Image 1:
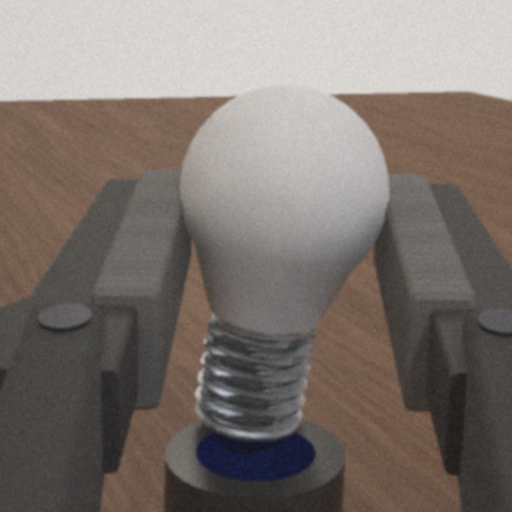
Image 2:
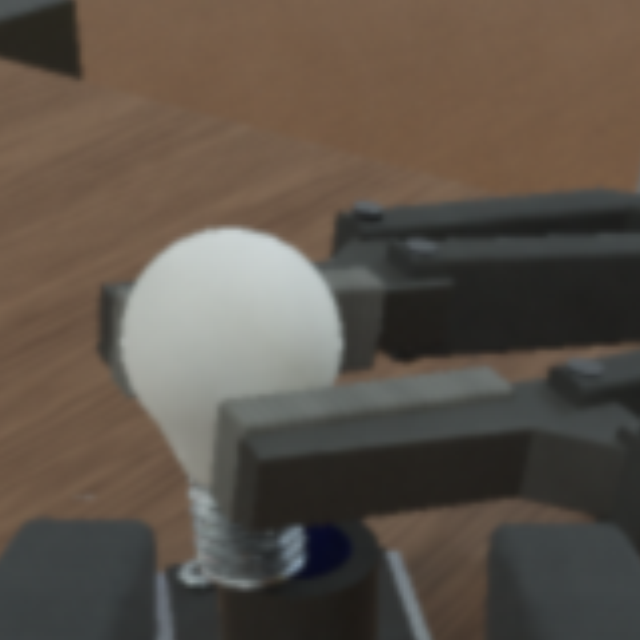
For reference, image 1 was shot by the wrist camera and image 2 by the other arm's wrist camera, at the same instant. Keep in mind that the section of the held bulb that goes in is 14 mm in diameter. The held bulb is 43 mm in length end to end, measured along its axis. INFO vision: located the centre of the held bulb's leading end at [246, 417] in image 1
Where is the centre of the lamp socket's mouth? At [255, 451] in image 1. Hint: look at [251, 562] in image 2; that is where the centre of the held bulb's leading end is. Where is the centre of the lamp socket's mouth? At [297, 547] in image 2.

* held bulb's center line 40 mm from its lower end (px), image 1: [298, 110]
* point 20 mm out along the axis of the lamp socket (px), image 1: [262, 289]
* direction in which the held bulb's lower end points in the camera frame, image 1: [-0.17, 0.98, 0.10]
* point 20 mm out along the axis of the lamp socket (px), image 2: [295, 414]
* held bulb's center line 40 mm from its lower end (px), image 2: [224, 259]
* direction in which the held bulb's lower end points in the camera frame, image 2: [0.04, 0.87, 0.49]
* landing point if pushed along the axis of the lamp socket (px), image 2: [251, 568]
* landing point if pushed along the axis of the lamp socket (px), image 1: [246, 424]
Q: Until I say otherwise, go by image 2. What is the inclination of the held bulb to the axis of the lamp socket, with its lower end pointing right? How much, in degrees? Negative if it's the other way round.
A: 3
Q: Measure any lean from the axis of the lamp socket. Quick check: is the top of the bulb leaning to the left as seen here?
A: Yes.
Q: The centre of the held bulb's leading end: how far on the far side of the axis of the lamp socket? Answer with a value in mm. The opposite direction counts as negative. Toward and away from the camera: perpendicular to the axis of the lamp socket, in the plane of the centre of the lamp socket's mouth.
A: -4.4
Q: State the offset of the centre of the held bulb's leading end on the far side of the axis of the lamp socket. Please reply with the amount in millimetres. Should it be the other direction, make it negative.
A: -4.4
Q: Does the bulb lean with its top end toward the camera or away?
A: away
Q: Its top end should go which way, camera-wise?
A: Toward the camera.
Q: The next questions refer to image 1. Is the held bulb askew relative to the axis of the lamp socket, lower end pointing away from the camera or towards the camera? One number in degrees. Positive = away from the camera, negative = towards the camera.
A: 0
